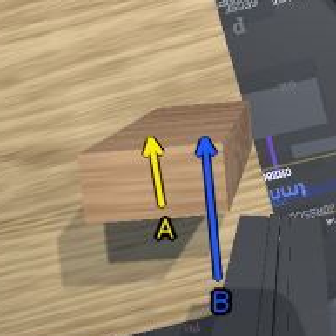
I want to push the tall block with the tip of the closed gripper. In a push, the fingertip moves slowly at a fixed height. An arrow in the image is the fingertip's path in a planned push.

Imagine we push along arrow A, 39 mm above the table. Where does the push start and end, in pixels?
From [161, 204] to [150, 139]

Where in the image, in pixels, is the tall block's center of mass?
[185, 148]

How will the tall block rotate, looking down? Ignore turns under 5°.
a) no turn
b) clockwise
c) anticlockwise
b
